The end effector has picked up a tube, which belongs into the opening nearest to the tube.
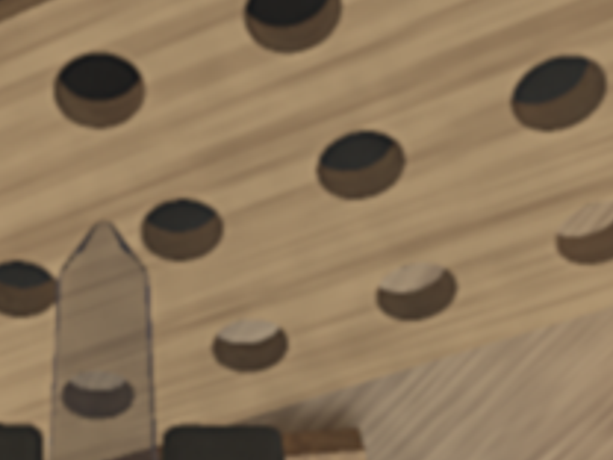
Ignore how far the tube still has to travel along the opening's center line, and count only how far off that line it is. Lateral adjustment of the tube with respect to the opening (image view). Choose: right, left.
Left
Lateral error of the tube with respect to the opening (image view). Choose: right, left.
Right
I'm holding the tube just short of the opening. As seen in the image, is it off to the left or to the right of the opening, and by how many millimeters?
To the right, 1 mm
